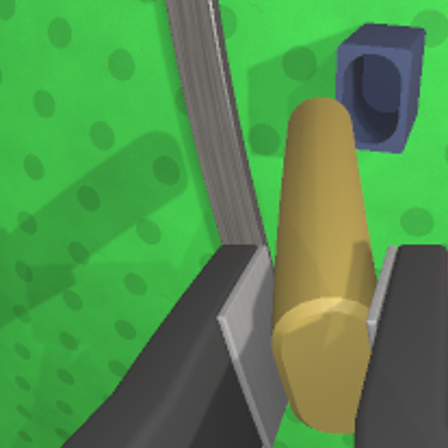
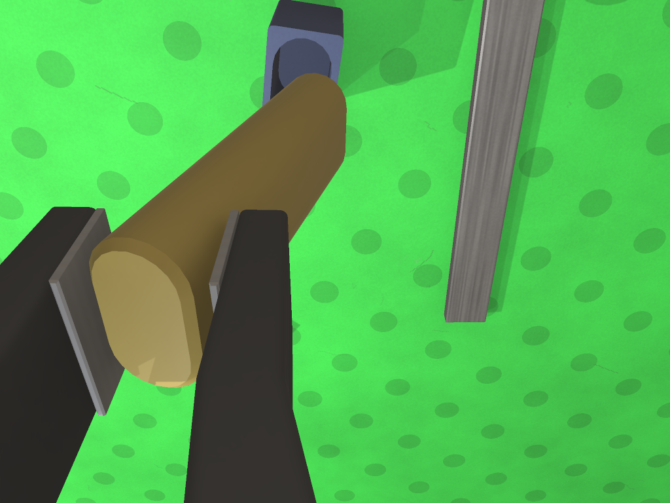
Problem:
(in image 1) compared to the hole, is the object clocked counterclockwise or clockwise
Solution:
counterclockwise
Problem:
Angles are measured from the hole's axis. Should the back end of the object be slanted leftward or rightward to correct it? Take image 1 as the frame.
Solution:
It should be slanted leftward.
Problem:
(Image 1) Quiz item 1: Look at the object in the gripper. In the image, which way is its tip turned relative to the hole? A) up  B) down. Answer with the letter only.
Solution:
A
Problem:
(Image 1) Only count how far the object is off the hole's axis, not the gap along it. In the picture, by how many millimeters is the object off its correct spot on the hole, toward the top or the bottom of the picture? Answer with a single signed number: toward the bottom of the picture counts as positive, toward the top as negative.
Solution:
+1.3 mm
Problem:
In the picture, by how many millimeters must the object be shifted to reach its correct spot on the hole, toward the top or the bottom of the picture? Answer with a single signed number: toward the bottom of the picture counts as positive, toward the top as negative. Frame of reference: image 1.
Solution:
-1.3 mm
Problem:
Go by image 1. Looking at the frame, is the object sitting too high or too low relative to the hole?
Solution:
Too low
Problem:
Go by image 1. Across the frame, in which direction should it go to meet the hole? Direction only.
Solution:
right
